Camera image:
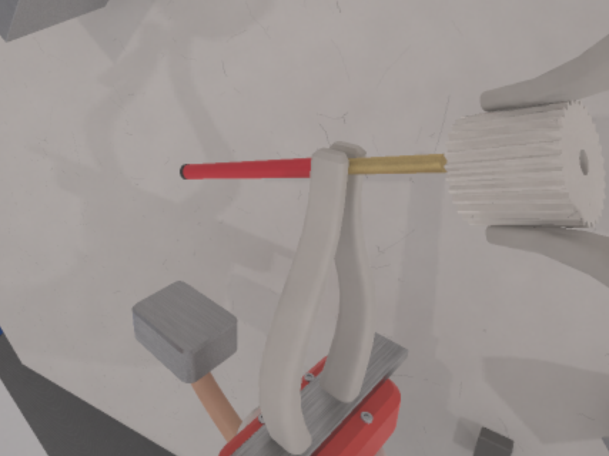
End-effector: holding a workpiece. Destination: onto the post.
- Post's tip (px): (444, 163)
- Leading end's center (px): (472, 170)
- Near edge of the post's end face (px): (440, 163)
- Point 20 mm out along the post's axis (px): (532, 160)
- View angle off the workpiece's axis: 67°
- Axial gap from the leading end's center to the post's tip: 7 mm
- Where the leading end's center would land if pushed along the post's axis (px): (442, 171)
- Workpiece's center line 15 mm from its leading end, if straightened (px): (542, 169)
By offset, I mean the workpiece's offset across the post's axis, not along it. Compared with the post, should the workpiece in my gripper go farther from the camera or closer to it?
It should go farther from the camera.
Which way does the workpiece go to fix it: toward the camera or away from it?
Away from the camera, 2 mm.
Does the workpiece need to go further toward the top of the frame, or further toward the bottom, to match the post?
Further toward the top
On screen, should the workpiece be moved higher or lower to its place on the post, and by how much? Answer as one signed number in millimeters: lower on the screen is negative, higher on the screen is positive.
+2 mm
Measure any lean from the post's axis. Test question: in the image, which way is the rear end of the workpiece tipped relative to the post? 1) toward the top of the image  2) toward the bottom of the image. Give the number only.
1
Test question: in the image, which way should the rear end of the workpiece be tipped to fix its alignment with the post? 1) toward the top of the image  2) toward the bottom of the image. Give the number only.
2
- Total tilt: 4°
